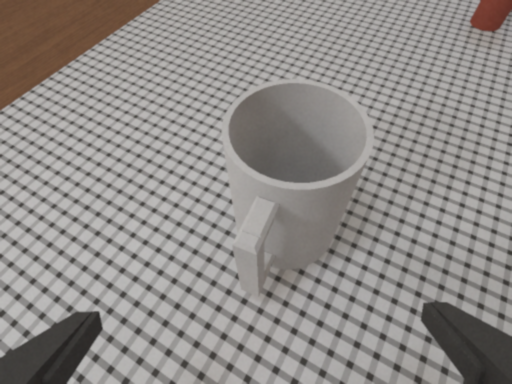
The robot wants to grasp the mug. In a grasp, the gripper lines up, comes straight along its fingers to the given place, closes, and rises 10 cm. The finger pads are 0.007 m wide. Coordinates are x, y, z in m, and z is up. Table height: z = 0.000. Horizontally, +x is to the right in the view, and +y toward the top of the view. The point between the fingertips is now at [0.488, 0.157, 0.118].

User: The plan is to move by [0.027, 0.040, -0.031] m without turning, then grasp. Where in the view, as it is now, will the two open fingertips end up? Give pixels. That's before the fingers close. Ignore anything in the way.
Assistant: [214, 239] and [427, 233]

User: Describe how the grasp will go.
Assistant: It's held firmly, and lifts cleanly.
